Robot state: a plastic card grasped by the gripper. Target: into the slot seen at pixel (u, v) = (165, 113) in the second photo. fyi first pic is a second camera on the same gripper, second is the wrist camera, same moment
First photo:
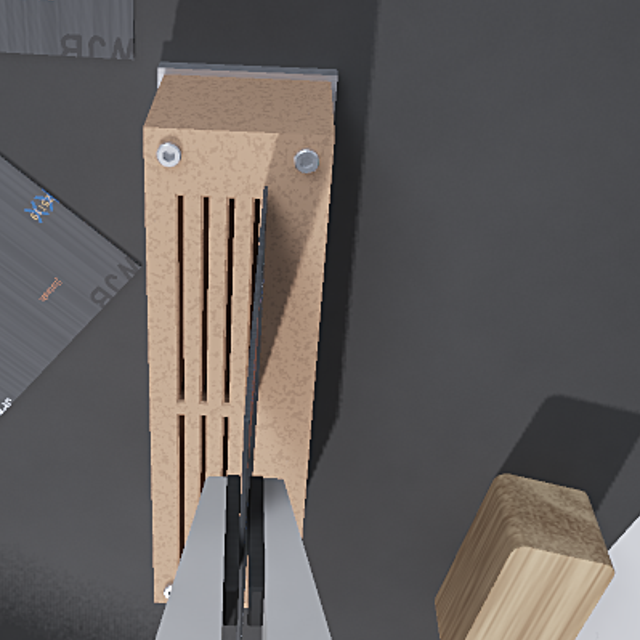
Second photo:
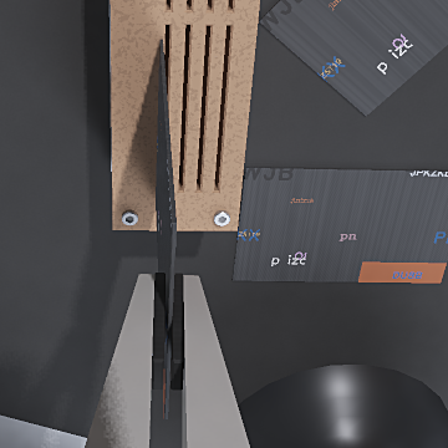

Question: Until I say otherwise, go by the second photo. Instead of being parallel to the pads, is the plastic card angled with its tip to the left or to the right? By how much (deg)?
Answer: left, 2°

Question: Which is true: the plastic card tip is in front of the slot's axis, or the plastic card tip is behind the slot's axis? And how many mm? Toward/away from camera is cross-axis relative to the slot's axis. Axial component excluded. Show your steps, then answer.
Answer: The second photo: tip at x=158, y=125, slot at x=165, y=113
The first photo: tip at x=260, y=295, slot at x=253, y=309
Let g be the gap along the axis, d the offset away from the second photo's camera, and s the offset to the right in the second photo
s ≈ -2.0 mm
In the second photo it looks 3.2 mm out along the axis: 0.48 g + 0.88 d + 0.01 s = 3.2
In the first photo it looks -3.2 mm out along the axis: 0.49 g - 0.86 d + 0.11 s = -3.2
Solving: g = 0.2 mm, d = 3.6 mm
Answer: behind, 3.6 mm

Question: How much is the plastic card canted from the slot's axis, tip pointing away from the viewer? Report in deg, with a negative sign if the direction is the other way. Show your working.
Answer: If it were straight, the plastic card would be seen about 29° from end-on
It's seen about 29° from end-on
Its back end leans 29 - 29 = 0°
Answer: 0

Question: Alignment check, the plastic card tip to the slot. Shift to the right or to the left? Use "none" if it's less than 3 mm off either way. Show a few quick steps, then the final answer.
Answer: Tip at x=158, y=125, slot at x=165, y=113
Gap along the axis ≈ 0.2 mm
Pushed straight in, it lands at x=158, y=124
Its miss has a component of 6.7 px to the left
Scale that way ≈ 3.41 px/mm
Offset = 6.7 / 3.41 = 2.0 mm
Answer: none
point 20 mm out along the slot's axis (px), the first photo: x=249, y=354
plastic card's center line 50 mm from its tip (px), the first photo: x=251, y=424
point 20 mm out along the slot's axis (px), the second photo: x=167, y=148
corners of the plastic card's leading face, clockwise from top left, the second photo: x=159, y=43, x=162, y=43, x=158, y=197, x=155, y=197
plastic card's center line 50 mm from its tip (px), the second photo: x=164, y=225
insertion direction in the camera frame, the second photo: [-0.03, -0.55, 0.83]
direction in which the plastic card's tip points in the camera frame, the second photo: [-0.03, -0.55, 0.83]
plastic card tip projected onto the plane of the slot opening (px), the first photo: x=260, y=295
